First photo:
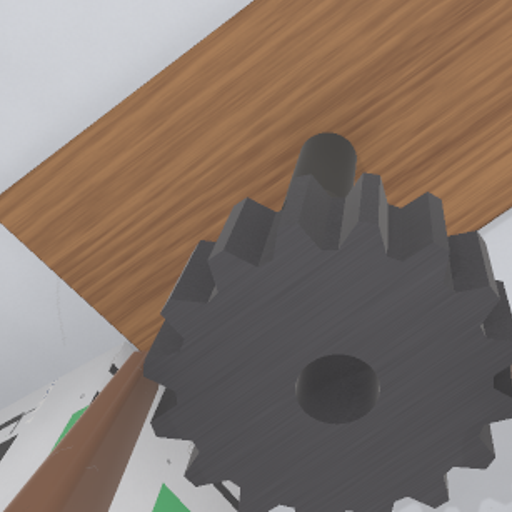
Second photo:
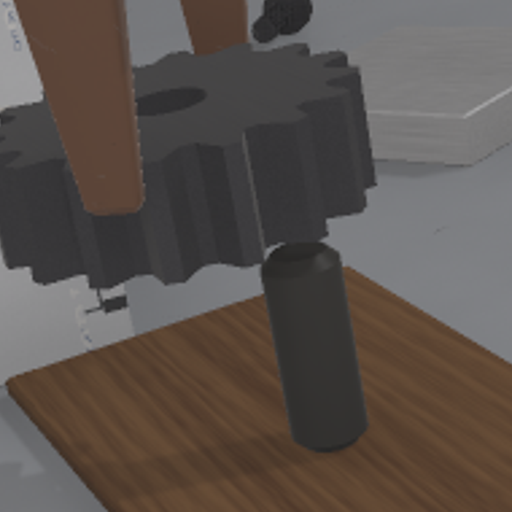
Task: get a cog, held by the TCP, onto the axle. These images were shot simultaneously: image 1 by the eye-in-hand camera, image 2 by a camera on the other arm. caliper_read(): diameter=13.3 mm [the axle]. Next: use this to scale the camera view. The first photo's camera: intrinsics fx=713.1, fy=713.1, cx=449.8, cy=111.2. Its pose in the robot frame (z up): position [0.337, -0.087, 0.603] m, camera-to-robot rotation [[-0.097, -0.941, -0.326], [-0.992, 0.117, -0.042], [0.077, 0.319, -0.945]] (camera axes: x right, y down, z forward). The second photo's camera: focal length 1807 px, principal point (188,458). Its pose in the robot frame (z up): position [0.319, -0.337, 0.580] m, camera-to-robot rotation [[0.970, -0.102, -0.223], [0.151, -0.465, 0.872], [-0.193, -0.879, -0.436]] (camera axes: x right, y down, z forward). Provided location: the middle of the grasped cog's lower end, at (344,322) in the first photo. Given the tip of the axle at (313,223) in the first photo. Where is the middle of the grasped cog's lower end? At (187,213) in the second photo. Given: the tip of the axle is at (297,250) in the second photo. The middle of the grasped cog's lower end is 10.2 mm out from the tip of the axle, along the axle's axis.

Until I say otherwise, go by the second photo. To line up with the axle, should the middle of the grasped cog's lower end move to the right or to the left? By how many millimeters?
Right, 16.2 mm

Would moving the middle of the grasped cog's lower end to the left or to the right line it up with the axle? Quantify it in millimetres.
Right, 16.2 mm

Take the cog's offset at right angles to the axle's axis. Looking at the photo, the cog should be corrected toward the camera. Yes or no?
No

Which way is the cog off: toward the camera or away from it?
Toward the camera, 1.3 mm.

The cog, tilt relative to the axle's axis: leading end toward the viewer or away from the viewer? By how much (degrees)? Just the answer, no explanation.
0°
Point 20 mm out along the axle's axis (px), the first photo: (301,280)
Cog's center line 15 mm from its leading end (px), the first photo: (339,375)
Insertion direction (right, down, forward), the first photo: [-0.08, -0.32, 0.94]
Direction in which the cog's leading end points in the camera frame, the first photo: [-0.08, -0.31, 0.95]
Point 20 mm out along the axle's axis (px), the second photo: (276,132)
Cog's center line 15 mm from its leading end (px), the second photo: (169,122)
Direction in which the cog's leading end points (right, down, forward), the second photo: [0.19, 0.88, 0.44]
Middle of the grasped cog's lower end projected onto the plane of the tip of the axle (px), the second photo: (199,273)
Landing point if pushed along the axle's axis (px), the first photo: (348,291)
